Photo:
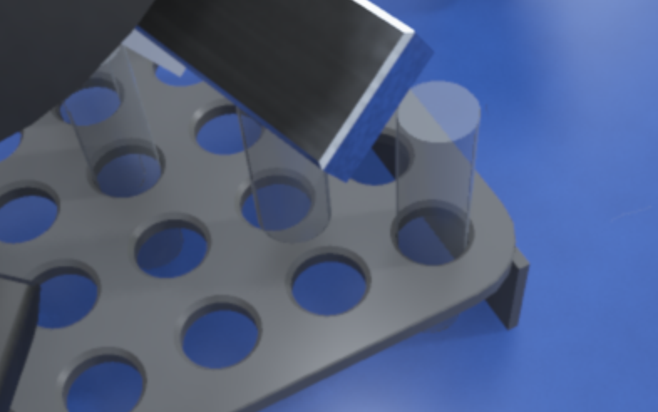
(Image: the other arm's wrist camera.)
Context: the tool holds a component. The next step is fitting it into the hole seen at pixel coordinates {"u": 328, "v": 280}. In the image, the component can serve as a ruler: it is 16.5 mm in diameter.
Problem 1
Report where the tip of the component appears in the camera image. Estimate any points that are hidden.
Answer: (294, 216)

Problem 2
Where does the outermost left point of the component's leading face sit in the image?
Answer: (261, 220)

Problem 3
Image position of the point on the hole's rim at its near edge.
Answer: (332, 312)

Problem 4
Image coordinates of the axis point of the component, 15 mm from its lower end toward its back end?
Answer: (288, 171)

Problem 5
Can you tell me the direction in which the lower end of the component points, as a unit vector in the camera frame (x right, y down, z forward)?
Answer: [0.03, 0.52, 0.85]

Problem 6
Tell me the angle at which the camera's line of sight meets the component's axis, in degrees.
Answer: 39

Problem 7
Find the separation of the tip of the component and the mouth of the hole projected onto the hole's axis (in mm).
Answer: 8.1

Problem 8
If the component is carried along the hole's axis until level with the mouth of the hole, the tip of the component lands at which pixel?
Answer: (298, 238)

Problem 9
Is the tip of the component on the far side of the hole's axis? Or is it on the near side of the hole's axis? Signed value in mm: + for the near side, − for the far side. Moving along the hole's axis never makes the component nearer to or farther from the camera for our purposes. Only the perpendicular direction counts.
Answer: -12.7

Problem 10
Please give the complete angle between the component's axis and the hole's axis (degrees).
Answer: 0
